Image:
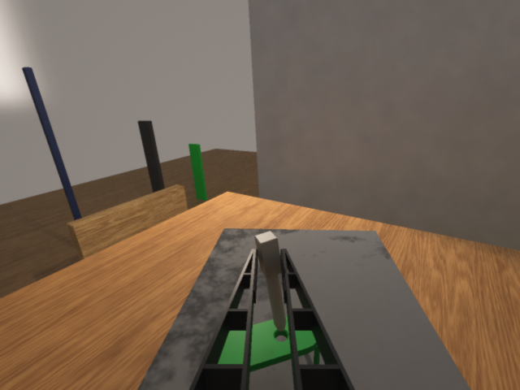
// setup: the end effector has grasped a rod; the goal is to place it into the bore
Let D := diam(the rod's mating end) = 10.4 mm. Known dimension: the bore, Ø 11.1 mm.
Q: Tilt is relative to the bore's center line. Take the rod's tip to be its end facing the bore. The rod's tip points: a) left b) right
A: b
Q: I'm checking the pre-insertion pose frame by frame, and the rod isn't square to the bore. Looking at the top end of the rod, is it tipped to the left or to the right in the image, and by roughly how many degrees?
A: To the left, about 6.0°
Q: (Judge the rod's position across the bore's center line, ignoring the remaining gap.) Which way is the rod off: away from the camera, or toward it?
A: toward
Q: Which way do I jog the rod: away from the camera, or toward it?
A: away
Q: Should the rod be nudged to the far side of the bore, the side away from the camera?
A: Yes
